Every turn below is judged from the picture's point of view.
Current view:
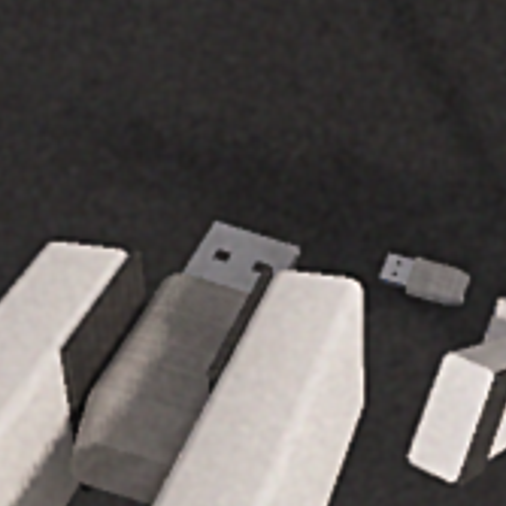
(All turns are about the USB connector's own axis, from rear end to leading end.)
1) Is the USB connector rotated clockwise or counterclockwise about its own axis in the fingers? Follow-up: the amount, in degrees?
clockwise, 13°

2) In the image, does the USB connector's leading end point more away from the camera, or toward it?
away

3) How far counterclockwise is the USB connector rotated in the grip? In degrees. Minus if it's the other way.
-13
